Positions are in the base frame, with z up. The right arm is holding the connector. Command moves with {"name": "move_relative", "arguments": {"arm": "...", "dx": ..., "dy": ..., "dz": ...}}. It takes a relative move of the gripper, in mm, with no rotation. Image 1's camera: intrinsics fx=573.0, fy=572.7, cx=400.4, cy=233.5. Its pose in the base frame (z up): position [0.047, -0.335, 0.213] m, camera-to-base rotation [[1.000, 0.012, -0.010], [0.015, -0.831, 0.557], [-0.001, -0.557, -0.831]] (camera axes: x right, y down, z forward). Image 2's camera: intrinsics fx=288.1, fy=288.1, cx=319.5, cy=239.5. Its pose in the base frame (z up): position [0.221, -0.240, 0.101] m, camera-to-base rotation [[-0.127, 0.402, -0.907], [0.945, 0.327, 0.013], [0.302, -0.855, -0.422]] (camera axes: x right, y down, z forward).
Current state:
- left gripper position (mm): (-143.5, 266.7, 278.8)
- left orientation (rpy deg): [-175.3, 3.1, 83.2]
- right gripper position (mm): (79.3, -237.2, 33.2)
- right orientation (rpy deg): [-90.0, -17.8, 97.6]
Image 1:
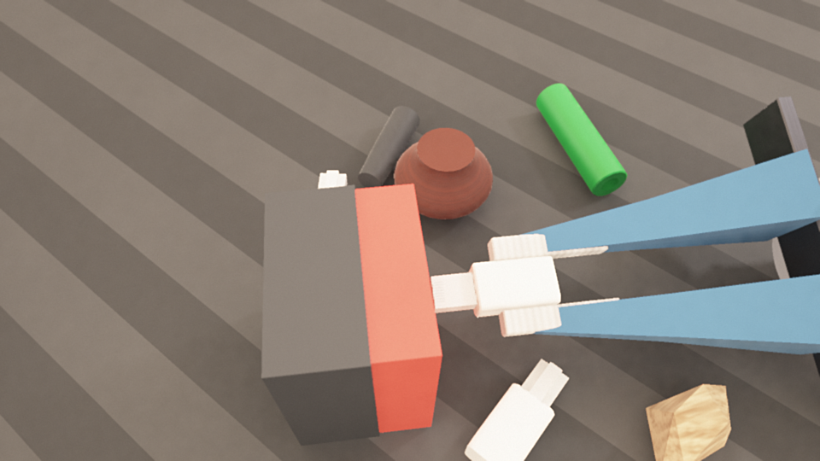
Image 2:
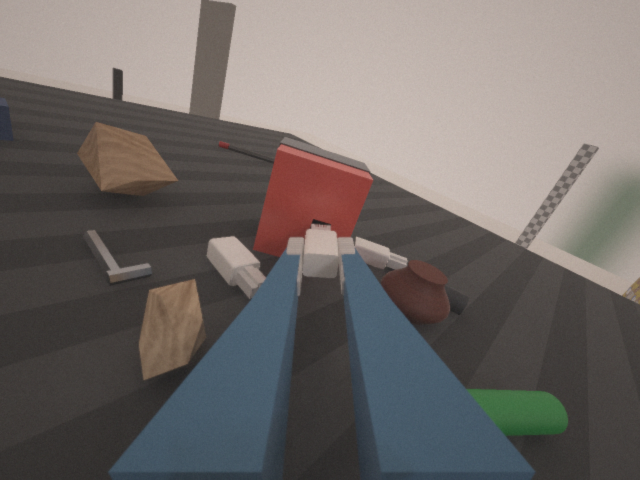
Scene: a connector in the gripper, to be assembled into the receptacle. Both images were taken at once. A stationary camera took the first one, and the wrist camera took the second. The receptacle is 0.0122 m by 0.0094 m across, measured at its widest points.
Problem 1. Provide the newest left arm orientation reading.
[-175.3, 3.1, 83.2]
